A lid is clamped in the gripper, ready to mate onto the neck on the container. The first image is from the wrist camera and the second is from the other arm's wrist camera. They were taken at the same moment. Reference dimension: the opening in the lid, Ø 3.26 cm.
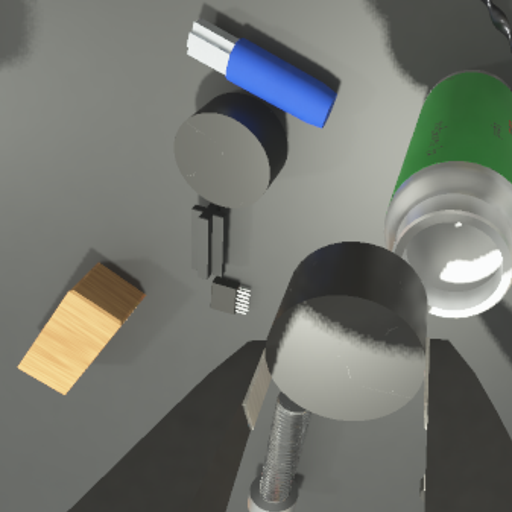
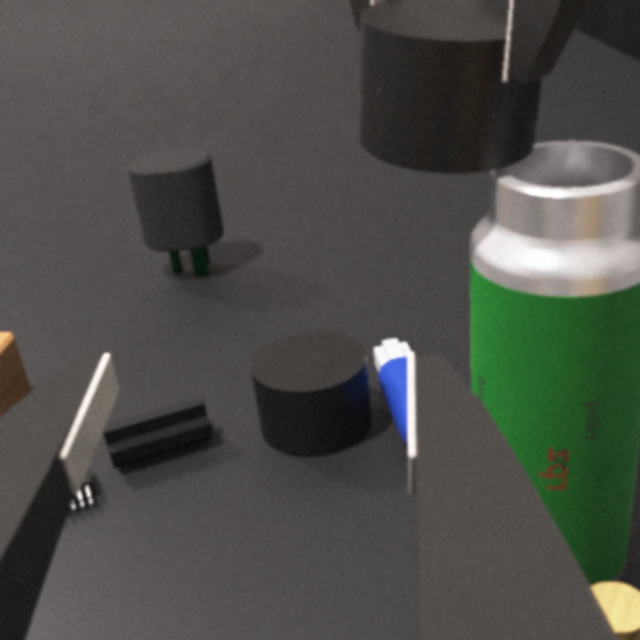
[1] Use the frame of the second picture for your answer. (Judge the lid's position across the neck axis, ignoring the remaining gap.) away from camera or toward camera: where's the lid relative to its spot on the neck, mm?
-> away from camera, 9 mm
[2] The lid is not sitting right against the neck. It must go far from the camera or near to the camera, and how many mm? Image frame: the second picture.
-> Near to the camera, by 9 mm.
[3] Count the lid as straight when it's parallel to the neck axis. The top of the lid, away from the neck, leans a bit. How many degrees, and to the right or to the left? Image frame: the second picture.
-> 5.0° to the right
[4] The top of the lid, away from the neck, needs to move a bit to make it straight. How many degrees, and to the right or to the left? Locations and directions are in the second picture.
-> 5.0° to the left
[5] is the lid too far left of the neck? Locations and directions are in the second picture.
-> yes
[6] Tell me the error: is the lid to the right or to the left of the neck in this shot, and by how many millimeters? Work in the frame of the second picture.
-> To the left, 25 millimeters
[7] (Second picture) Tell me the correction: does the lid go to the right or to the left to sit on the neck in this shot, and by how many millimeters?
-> To the right, 25 millimeters
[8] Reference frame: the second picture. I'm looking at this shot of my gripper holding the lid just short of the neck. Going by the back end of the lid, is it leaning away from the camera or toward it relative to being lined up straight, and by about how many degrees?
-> Toward the camera, 1.6°
